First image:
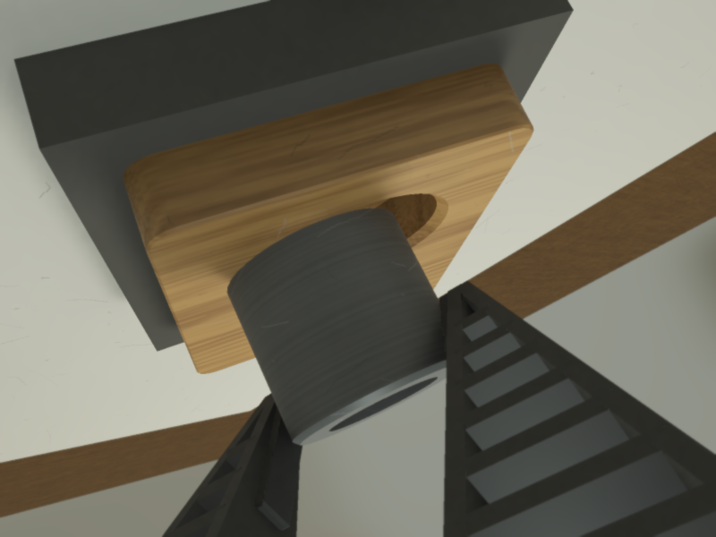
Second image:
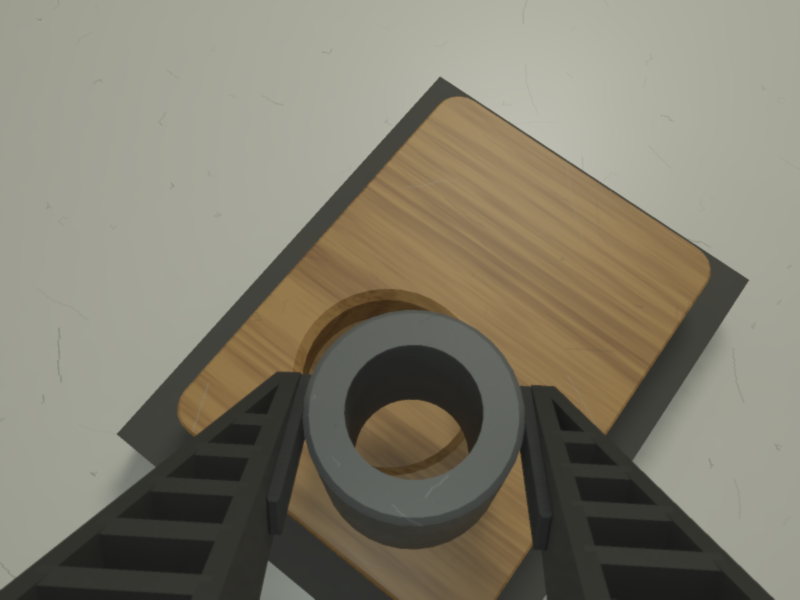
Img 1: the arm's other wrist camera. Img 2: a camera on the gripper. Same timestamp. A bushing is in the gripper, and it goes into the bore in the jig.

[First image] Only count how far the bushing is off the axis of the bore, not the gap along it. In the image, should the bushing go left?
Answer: No

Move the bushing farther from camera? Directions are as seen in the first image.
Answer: Yes

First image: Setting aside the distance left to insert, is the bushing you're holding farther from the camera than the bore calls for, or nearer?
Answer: Nearer

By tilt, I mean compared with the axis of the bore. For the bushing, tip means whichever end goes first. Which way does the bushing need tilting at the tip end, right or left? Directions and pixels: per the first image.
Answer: Right

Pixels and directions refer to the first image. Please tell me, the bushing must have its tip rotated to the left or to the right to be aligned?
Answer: To the right.

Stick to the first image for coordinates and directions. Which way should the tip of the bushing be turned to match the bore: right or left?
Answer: Right

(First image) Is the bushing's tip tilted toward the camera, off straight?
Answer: Yes.

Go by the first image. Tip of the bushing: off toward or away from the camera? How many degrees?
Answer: Toward, 2°
